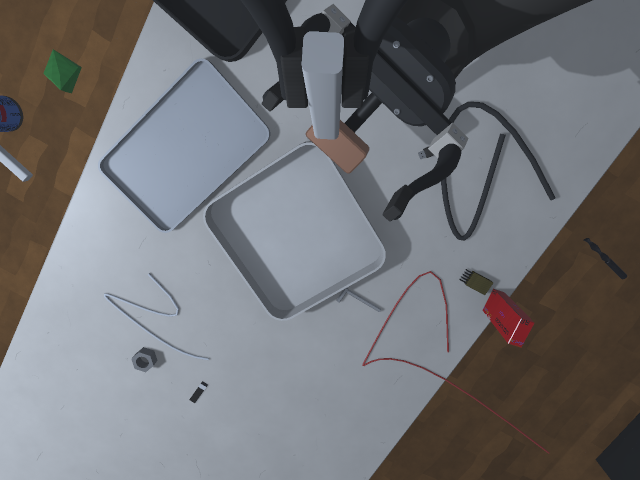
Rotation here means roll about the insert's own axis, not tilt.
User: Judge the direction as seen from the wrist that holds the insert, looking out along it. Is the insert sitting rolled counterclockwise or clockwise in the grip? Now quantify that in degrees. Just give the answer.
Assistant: Clockwise, 4°
